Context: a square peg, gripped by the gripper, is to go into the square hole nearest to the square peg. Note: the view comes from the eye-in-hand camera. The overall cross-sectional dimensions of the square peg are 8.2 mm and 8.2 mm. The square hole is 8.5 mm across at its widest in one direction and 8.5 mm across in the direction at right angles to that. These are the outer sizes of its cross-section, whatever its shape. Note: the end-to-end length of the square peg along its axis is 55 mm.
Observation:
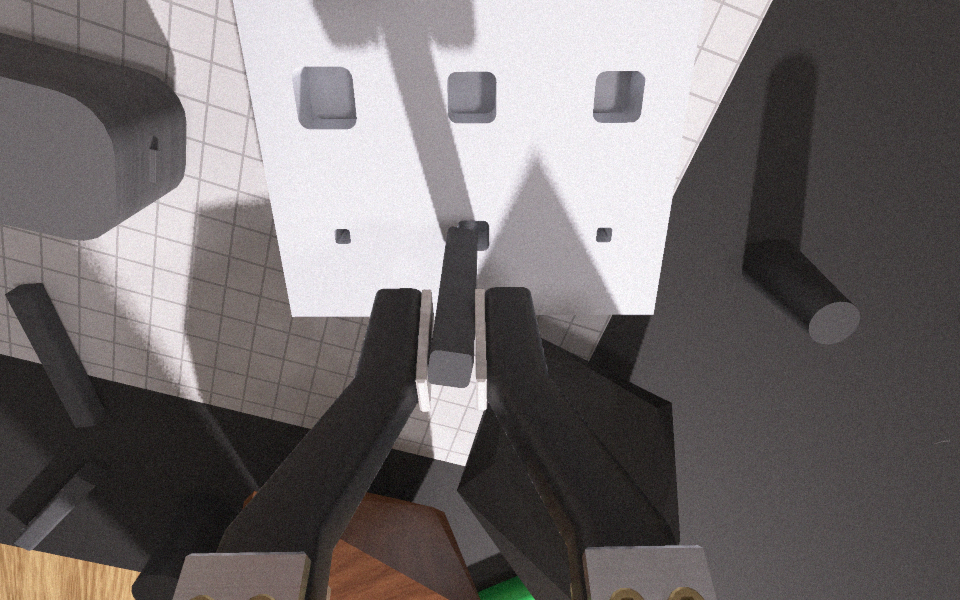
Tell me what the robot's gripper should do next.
Tilt the square peg's back end 4° towards the camera, pivoting on its tip. Turn it 10° counterclockwise, as seen from its back end. Shift the square peg 3.2 mm right and 1.2 mm towards the camera. Then push it straight in.
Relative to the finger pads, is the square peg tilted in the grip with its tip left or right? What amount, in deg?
Right, 1°
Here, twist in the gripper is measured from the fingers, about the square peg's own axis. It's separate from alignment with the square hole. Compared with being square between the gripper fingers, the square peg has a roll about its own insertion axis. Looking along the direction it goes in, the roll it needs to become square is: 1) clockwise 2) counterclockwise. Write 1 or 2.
2
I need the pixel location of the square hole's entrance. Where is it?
[473, 235]
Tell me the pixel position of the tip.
[461, 242]
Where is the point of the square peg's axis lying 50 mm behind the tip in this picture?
[451, 354]
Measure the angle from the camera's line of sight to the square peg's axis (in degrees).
26°
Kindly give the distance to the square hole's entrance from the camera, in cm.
15.5 cm
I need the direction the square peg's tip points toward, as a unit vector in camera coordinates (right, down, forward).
[0.01, -0.53, 0.85]
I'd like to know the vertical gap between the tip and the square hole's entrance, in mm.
1.9 mm
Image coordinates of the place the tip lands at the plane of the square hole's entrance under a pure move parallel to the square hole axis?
[461, 239]
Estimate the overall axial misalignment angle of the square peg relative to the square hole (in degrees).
4°
